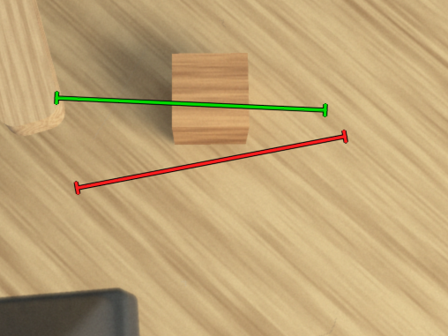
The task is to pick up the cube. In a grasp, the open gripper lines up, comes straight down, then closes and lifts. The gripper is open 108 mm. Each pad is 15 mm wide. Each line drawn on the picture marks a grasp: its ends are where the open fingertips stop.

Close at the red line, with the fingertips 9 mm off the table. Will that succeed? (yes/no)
no
